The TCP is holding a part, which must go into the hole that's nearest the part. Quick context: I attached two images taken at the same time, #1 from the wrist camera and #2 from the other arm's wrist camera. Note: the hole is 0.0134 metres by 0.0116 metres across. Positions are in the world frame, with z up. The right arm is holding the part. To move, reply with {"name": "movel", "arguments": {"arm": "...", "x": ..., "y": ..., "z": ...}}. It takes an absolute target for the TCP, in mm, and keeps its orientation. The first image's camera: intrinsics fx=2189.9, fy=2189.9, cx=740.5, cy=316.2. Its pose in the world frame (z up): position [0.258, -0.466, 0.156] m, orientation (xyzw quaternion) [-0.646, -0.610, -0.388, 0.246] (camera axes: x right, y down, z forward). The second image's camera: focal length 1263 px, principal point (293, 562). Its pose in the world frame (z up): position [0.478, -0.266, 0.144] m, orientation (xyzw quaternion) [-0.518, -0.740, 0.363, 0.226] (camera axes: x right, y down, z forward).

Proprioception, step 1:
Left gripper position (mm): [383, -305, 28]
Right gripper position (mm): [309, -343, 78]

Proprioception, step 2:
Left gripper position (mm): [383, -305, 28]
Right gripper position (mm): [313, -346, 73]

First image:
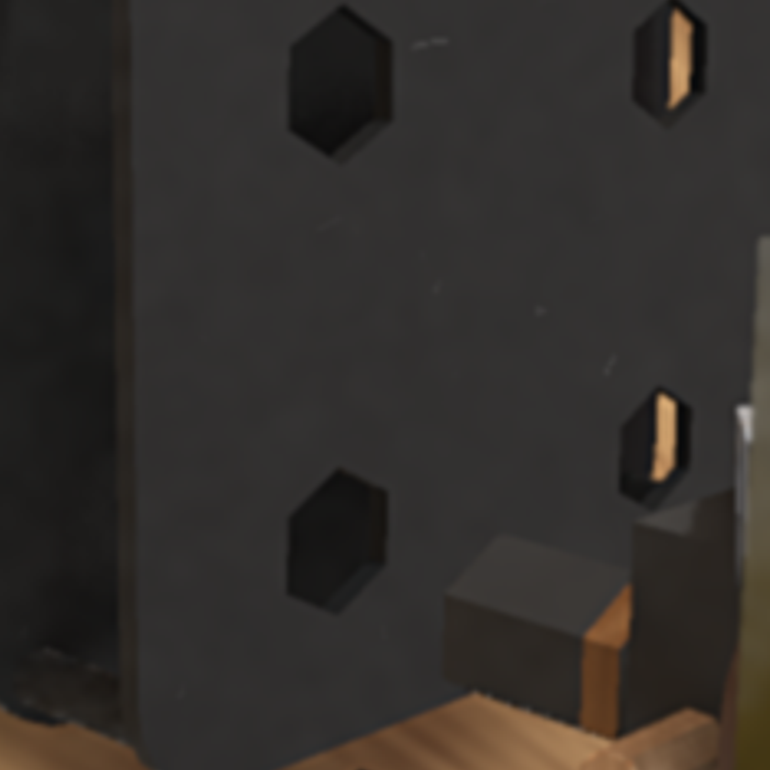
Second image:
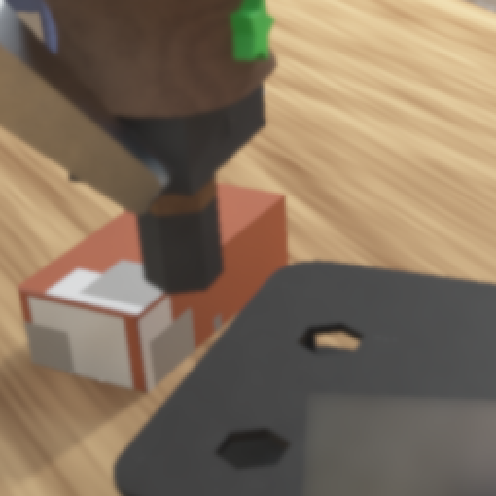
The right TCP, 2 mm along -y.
{"name": "movel", "arguments": {"arm": "right", "x": 313, "y": -348, "z": 73}}

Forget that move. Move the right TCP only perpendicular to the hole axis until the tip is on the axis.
{"name": "movel", "arguments": {"arm": "right", "x": 316, "y": -335, "z": 73}}
